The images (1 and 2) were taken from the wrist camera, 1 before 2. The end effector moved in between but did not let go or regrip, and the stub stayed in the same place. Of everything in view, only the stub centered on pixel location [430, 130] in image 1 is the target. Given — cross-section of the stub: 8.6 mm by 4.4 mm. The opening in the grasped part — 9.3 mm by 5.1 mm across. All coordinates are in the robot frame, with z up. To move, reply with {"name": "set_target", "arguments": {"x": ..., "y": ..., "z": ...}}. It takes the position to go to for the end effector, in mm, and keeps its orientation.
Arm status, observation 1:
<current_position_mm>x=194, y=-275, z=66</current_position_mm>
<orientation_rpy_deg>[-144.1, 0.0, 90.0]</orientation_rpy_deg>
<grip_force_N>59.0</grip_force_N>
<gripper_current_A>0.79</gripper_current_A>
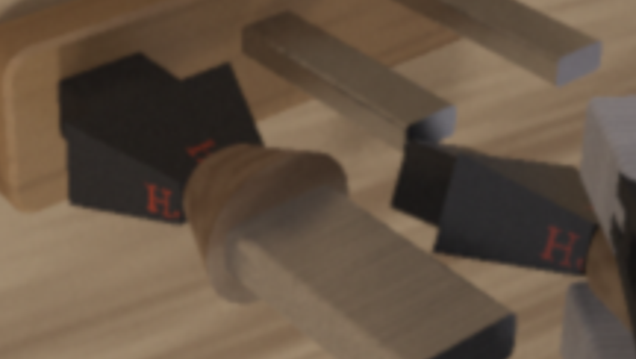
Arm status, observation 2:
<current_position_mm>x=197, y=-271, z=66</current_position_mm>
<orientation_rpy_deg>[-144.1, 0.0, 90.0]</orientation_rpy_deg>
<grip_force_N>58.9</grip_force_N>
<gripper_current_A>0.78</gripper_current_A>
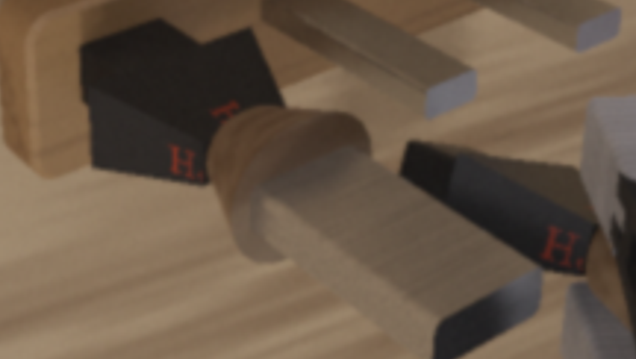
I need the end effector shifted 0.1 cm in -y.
{"name": "set_target", "arguments": {"x": 197, "y": -272, "z": 66}}
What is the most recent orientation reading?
[-144.1, 0.0, 90.0]
